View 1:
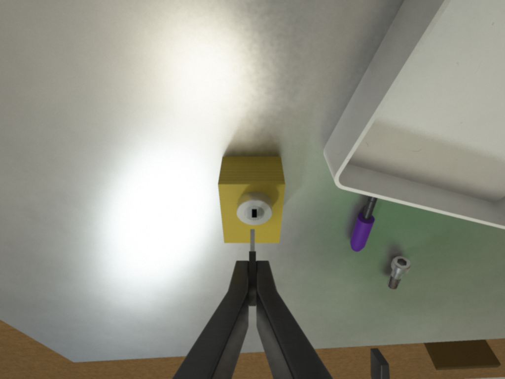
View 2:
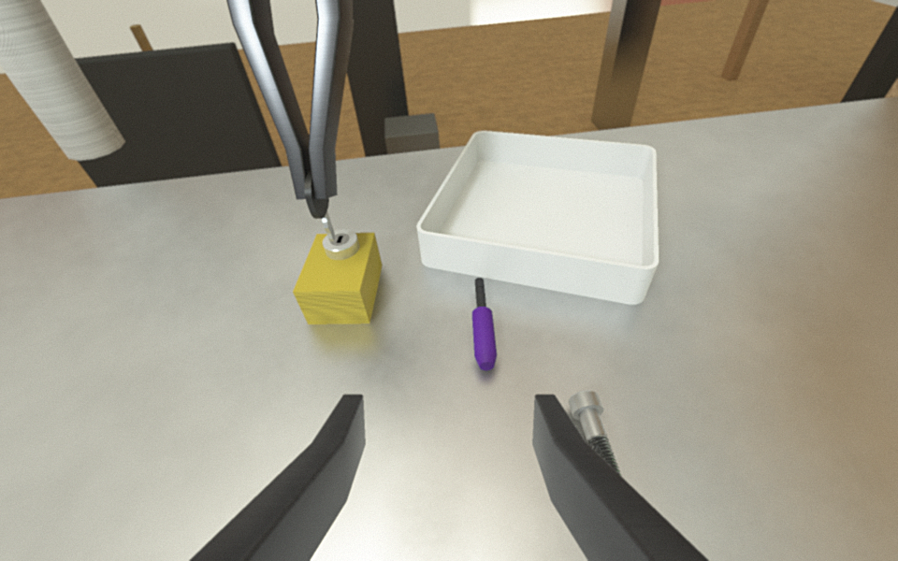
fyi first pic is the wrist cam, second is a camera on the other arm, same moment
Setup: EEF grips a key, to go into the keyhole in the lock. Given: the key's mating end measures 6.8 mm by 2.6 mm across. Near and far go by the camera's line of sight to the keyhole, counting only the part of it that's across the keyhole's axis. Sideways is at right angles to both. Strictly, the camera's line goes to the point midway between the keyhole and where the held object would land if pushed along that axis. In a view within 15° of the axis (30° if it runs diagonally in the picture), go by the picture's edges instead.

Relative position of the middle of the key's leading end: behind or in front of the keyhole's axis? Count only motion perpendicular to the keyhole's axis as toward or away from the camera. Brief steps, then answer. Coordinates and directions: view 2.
View 2: tip at (332, 240), keyhole at (339, 239)
View 1: tip at (252, 229), keyhole at (254, 213)
Let g be the gap along the axis, d the offset away from view 2's camera, and s the offset to the right in view 2
s ≈ -4.4 mm
In view 2 it looks 0.8 mm out along the axis: 0.81 g + 0.59 d + 0.01 s = 0.8
In view 1 it looks 10.4 mm out along the axis: 0.71 g - 0.65 d - 0.28 s = 10.4
Solving: g = 6.3 mm, d = -7.2 mm
Final answer: In front
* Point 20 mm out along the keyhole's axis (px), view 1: (254, 238)
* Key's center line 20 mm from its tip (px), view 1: (252, 256)
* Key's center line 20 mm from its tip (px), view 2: (323, 213)
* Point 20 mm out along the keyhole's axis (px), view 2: (331, 214)
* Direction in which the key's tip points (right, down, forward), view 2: [0.06, 0.71, 0.70]
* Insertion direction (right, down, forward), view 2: [0.06, 0.71, 0.70]
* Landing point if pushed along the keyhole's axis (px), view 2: (335, 247)
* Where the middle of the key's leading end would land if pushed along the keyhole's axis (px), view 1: (252, 222)
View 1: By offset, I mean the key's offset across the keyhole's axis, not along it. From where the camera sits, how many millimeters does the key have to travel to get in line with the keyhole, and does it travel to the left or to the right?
1.2 mm, to the right
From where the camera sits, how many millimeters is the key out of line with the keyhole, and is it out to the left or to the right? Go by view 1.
1.2 mm, to the left
